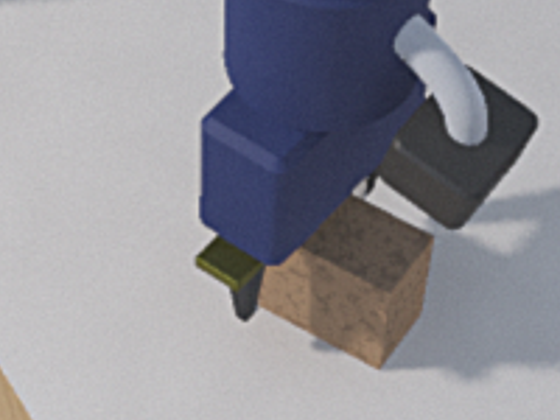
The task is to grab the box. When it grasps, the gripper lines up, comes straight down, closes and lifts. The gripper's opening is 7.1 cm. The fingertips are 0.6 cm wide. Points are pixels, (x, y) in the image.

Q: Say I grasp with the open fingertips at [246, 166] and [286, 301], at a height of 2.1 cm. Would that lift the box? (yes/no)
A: no
